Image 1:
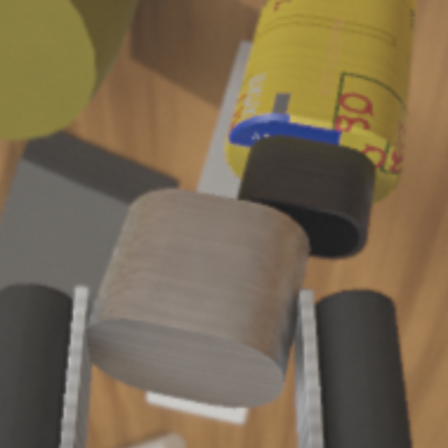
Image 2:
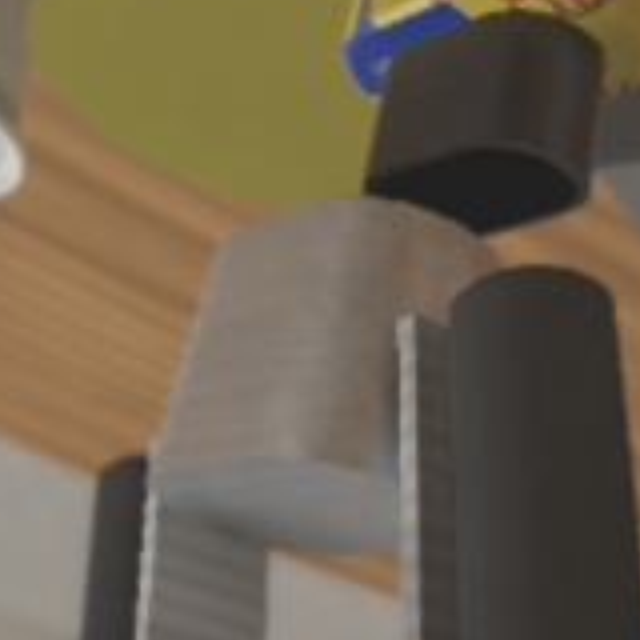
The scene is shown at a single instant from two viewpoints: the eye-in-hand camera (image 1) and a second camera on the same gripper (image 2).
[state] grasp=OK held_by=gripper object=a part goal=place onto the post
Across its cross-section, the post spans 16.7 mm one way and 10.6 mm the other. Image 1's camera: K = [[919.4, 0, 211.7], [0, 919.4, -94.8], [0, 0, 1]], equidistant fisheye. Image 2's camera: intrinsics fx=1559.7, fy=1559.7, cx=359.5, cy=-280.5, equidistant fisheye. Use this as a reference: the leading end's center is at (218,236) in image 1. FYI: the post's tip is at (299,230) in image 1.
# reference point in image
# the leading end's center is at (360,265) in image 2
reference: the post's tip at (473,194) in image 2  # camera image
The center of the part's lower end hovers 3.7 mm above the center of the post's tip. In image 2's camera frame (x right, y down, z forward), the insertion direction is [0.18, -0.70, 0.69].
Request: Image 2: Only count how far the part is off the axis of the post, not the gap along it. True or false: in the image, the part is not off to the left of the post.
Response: False

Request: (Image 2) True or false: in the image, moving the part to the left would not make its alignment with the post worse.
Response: False

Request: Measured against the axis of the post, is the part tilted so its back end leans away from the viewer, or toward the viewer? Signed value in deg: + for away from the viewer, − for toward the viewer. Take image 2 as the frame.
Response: -2

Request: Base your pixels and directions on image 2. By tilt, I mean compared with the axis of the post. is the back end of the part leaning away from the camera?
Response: no

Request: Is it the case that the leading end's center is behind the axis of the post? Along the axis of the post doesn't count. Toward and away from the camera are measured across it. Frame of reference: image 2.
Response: yes

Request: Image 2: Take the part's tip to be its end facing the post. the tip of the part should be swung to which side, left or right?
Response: left

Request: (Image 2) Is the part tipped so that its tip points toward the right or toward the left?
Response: Its tip points toward the right.

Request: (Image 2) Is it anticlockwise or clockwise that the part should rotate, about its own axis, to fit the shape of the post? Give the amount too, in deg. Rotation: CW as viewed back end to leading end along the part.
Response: 1 degree clockwise

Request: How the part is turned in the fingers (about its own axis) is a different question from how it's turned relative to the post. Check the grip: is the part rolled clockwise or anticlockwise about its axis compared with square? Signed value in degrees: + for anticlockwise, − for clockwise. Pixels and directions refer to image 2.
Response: -1
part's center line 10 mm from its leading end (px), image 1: (199,303)
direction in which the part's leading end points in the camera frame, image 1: [0.21, -0.51, 0.83]
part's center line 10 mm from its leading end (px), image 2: (327,394)
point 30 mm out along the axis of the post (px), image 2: (397,630)
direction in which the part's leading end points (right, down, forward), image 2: [0.21, -0.66, 0.72]
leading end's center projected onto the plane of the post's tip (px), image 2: (369,218)
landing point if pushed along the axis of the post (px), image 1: (224,212)
